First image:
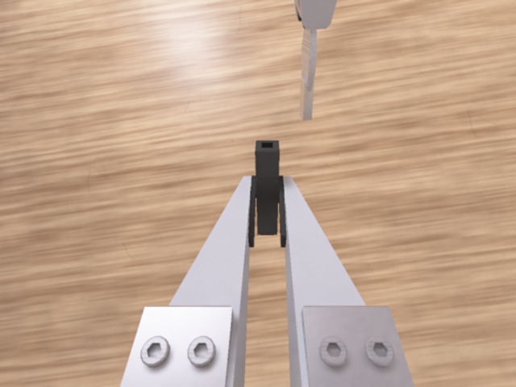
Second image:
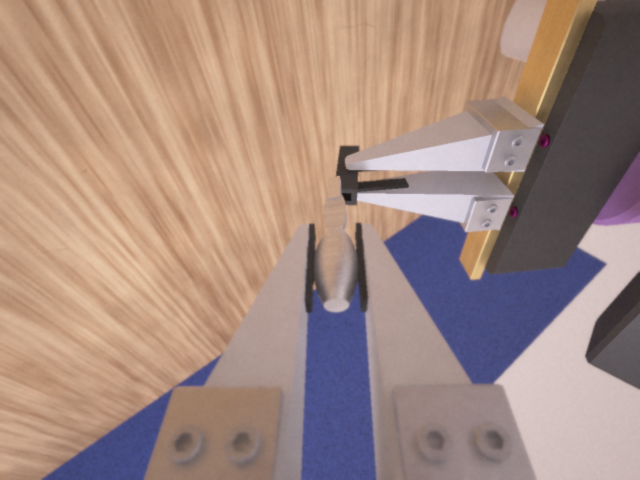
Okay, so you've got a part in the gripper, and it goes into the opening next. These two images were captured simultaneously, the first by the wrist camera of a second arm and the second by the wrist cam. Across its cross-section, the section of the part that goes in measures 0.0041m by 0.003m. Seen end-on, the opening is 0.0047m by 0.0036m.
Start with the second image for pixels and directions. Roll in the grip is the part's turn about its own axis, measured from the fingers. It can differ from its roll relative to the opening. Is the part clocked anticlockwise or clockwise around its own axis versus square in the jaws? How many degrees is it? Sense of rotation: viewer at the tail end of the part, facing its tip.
Anticlockwise, 11°

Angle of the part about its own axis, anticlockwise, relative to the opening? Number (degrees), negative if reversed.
11

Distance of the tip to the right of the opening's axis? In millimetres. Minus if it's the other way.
-4.8

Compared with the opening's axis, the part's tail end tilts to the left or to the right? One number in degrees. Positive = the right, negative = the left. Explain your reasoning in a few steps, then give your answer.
Tip at [334, 180]
50 mm back along its center line: [336, 293]
If it were straight, that would be at [319, 288]
The difference has a component of 17.0 px to the right
At about 4.01 px/mm, that's 17.0 / 4.01 = 4.2 mm
Its tail end leans asin(4.2 / 50) = 5° that way, so its tip points to the left
=> 5

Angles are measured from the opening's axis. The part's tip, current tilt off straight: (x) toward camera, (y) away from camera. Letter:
x

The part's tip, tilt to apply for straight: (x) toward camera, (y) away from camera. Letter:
y

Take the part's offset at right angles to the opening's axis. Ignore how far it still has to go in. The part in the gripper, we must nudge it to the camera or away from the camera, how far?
Away from the camera, 12.3 mm.
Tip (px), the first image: [305, 118]
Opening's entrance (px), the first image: [267, 144]
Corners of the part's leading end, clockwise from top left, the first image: [299, 116], [307, 115], [311, 119], [302, 121]
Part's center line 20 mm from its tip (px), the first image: [309, 50]
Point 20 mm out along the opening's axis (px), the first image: [267, 81]
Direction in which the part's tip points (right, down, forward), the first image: [0.04, 0.77, 0.63]
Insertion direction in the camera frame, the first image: [0.00, 0.82, 0.57]
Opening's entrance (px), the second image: [345, 197]
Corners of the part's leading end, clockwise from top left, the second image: [328, 177], [339, 175], [341, 182], [329, 184]
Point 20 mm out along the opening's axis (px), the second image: [342, 229]
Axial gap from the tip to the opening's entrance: 8.0 mm
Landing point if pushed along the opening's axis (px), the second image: [336, 168]
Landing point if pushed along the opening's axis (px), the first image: [303, 140]

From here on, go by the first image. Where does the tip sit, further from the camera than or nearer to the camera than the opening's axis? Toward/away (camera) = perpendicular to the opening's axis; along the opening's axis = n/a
Further

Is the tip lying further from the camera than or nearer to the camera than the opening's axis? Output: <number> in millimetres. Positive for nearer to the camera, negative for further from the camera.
-4.5
